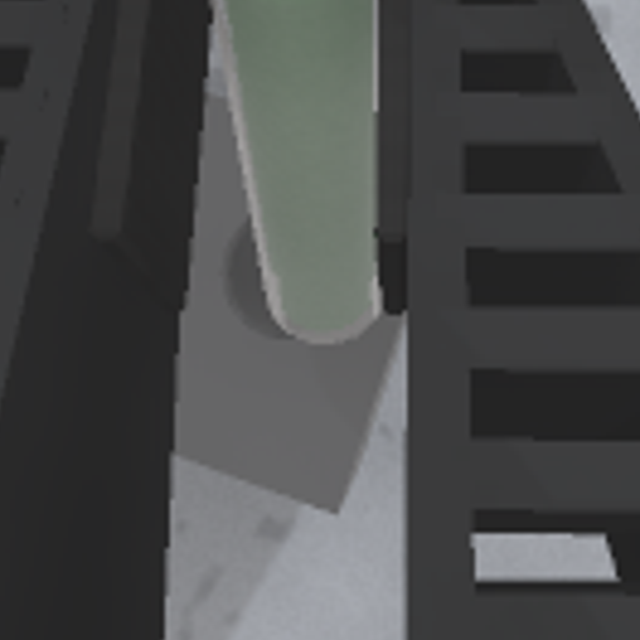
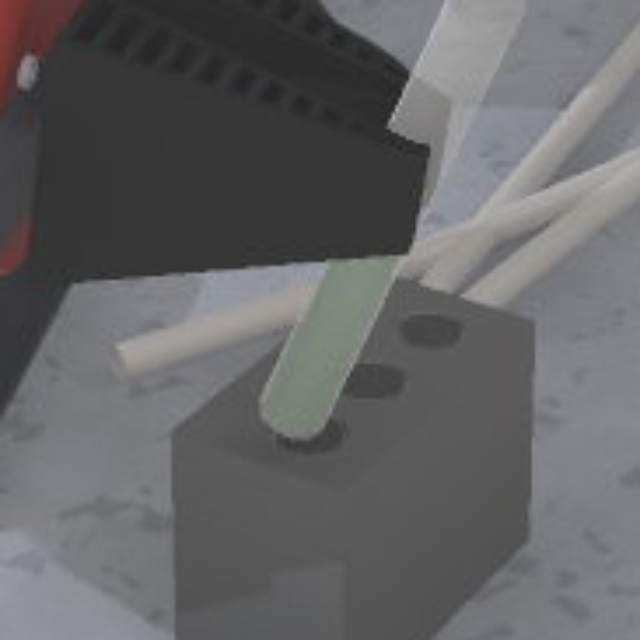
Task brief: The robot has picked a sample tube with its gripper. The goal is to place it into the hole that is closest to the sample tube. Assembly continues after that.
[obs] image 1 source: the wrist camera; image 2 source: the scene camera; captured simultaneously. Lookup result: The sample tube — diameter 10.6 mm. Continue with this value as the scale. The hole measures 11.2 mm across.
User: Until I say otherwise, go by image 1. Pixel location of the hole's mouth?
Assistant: [287, 270]

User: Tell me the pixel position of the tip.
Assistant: [326, 291]

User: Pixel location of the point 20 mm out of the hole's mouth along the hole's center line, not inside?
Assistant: [261, 251]

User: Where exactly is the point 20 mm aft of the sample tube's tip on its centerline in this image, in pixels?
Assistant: [315, 175]

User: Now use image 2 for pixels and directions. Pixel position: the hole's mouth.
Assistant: [309, 431]

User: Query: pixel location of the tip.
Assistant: [289, 417]

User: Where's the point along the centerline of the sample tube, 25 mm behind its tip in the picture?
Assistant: [347, 295]

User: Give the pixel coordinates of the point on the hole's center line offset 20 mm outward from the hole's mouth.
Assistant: [308, 320]

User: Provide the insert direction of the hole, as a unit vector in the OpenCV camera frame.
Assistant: [0.01, 0.93, 0.37]

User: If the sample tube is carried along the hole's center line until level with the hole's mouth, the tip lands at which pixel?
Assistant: [289, 443]

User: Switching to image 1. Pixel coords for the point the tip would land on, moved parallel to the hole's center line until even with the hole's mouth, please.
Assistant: [330, 294]

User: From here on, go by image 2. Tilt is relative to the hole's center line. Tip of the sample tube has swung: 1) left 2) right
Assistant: 1

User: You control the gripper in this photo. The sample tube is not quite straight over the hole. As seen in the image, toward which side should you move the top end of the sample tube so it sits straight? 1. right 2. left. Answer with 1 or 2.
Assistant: 2

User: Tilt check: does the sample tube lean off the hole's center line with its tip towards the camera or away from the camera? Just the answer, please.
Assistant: away

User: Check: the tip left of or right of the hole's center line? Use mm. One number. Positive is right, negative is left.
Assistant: -3

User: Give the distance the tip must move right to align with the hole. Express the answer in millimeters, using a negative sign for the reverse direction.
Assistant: 3

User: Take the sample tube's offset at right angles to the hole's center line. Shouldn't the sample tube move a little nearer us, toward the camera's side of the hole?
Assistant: No

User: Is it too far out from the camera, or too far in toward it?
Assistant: Too far in toward the camera, 3 mm.

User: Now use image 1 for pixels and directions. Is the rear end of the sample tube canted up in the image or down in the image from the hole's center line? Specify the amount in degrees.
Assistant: 22° up
